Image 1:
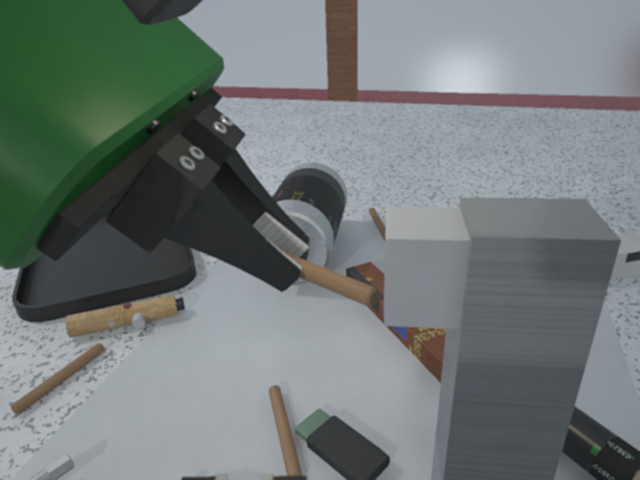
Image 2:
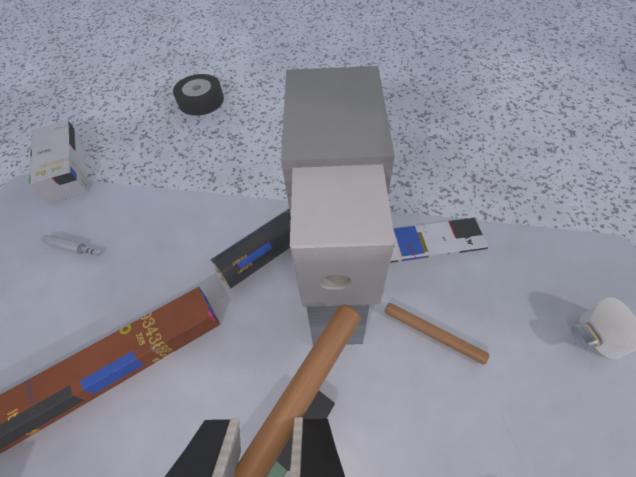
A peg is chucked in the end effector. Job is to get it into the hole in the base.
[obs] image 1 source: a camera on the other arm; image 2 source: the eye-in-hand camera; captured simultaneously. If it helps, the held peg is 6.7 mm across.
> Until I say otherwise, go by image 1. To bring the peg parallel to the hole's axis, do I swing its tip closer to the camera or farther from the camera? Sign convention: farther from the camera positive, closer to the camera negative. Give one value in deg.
29
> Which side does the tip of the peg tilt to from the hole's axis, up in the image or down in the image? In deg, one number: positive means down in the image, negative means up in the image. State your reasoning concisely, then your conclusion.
Tip at (374, 298)
30 mm back along its center line: (306, 270)
If it were straight, that would be at (284, 294)
The difference has a component of 24.8 px up in the image
At about 2.88 px/mm, that's 24.8 / 2.88 = 8.6 mm
Its tail end leans asin(8.6 / 30) = 17° that way, so its tip points down in the image
Answer: 17
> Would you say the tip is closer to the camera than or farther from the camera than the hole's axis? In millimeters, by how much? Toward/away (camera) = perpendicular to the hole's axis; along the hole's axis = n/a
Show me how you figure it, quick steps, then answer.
Image 1: tip at (374, 298), hole at (385, 265)
Image 2: tip at (351, 310), hole at (335, 282)
Let g be the gap along the axis, d the offset away from image 1's camera, and s the offset downward in image 1
s ≈ 10.6 mm
In image 1 it looks 3.3 mm out along the axis: 1.0 g + 0.01 d = 3.3
In image 2 it looks 3.8 mm across the axis (right is positive): -0.85 d + 0.53 s = 3.8
Solving: g = 3.3 mm, d = 2.1 mm
Answer: 2.1 mm farther
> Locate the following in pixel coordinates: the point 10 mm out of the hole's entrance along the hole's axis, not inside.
(354, 264)
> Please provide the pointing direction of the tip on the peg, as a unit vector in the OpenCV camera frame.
[0.76, 0.27, -0.59]
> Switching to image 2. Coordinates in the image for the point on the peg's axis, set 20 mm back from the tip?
(309, 377)
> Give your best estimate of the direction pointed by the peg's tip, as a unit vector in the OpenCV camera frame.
[0.53, -0.72, 0.44]
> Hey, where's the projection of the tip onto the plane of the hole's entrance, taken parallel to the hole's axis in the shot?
(350, 299)
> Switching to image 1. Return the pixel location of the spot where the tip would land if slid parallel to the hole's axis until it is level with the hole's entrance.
(384, 298)
